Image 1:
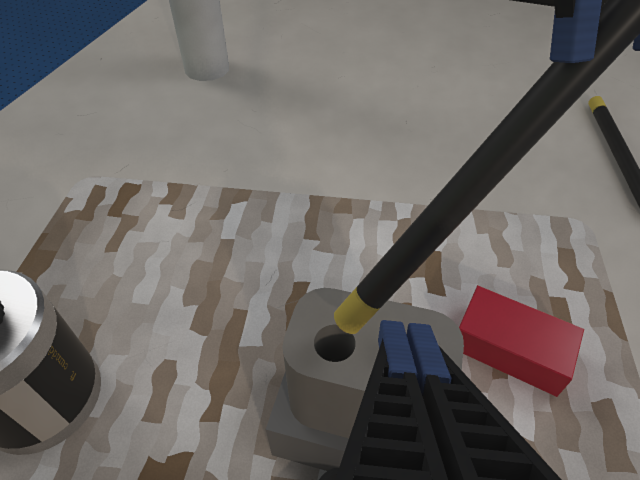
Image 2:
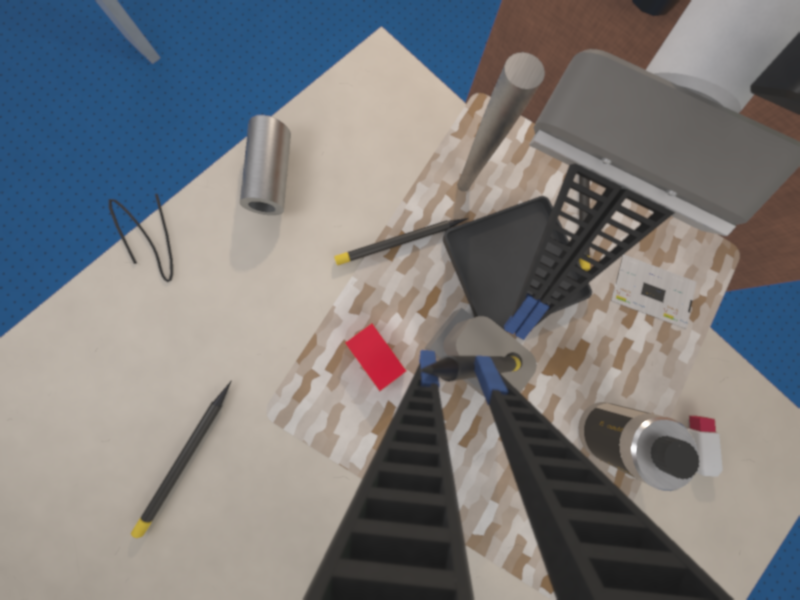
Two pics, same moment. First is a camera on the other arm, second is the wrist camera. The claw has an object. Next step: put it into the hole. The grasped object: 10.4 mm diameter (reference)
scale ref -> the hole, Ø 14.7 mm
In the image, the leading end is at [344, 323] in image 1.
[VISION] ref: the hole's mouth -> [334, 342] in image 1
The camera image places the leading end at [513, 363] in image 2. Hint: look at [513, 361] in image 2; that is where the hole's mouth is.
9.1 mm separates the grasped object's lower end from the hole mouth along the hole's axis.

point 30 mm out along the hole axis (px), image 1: [336, 294]
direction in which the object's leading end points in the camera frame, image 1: [-0.53, 0.69, 0.49]
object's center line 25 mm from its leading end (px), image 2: [505, 364]
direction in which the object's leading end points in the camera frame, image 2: [0.51, 0.15, 0.84]
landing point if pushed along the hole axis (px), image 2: [508, 363]
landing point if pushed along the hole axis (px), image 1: [344, 336]
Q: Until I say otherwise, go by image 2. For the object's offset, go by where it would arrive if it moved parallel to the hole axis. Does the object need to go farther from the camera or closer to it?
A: Farther from the camera, by 3.9 mm.
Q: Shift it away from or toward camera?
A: Away
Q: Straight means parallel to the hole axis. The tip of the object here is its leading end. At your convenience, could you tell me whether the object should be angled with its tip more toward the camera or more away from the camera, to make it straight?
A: Toward
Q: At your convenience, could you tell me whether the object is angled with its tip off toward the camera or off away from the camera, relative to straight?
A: Away
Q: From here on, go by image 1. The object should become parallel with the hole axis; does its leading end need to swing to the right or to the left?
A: right
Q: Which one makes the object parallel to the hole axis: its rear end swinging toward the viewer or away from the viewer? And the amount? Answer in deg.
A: 16.5° toward
